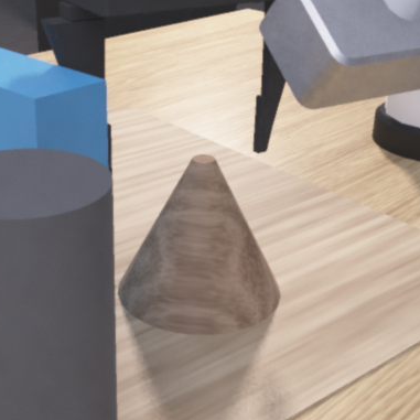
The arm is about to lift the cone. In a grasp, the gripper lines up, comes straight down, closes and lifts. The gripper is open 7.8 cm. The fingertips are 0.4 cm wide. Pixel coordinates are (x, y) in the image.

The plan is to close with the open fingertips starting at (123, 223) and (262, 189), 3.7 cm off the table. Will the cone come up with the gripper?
No
